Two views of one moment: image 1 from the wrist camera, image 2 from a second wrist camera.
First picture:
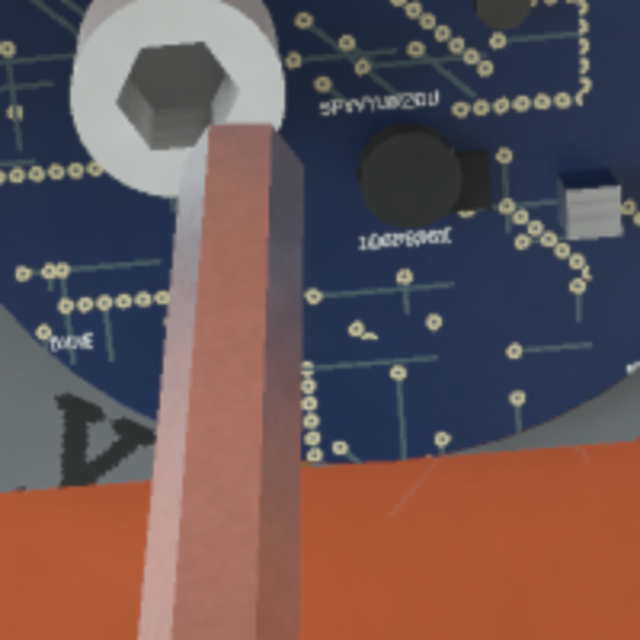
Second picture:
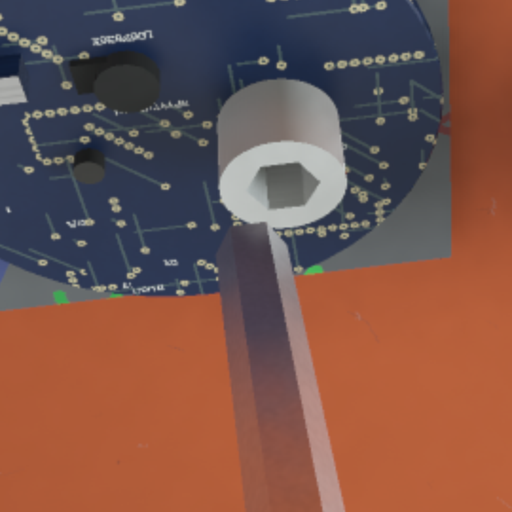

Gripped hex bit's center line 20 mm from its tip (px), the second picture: (269, 358)
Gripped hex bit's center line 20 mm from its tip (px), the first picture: (231, 374)

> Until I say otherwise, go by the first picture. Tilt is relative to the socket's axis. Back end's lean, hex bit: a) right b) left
b

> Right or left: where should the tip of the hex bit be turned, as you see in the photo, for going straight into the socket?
left

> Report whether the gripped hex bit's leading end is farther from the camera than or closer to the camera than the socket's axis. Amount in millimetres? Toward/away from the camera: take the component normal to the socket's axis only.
1.5 mm farther

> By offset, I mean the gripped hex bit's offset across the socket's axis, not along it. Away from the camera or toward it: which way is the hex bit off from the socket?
away
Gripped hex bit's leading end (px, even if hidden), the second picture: (250, 248)
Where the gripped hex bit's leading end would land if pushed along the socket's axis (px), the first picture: (237, 113)

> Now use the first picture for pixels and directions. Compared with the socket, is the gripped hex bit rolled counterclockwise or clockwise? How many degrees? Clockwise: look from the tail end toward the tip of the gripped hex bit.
3° clockwise

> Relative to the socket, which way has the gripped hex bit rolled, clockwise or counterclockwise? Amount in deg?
3° clockwise
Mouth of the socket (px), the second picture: (283, 186)
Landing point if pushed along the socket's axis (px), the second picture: (247, 181)

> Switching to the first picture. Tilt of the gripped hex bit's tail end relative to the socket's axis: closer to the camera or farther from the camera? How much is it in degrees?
18° farther
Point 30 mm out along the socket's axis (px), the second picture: (301, 404)
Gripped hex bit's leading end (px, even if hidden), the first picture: (242, 162)
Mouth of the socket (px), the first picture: (177, 96)
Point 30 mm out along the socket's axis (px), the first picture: (180, 262)
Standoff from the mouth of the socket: 10.2 mm
